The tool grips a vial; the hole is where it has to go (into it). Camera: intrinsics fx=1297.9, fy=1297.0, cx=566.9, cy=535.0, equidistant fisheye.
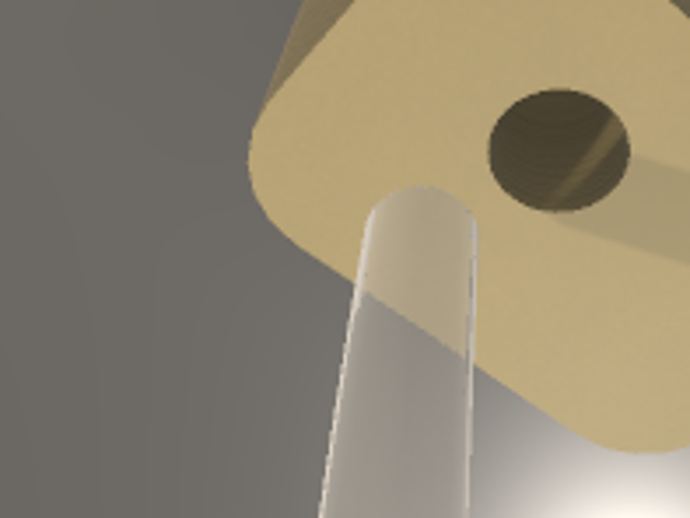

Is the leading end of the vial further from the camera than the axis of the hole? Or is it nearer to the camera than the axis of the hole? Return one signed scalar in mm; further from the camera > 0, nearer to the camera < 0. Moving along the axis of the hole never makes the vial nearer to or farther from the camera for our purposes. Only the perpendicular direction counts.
-0.5

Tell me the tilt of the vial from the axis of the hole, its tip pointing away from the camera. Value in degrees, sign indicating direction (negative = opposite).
-1

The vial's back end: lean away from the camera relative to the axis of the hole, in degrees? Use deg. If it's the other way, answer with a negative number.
1
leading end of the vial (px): (422, 229)
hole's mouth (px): (558, 152)
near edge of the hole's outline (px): (563, 89)
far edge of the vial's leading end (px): (422, 271)
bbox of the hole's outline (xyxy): [487, 89, 629, 212]
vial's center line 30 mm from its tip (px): (397, 473)
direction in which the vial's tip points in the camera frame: [-0.03, -0.72, 0.69]
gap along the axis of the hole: 15.5 mm
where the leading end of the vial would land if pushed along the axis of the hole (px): (433, 143)
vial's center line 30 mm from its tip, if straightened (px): (395, 469)
